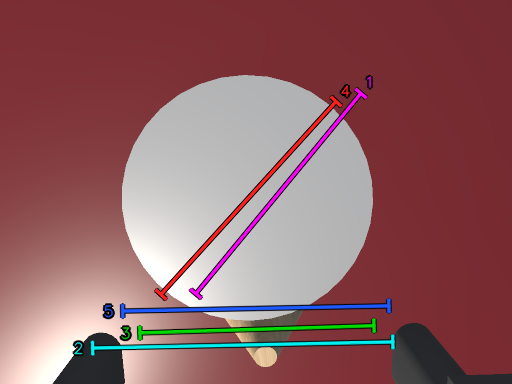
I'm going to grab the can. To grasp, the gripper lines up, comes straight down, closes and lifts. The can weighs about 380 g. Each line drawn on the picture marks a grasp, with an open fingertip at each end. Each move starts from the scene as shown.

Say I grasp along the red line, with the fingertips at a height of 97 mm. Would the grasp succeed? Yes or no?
Yes

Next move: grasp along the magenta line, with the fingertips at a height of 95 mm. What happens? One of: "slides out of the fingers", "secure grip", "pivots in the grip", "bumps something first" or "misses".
secure grip
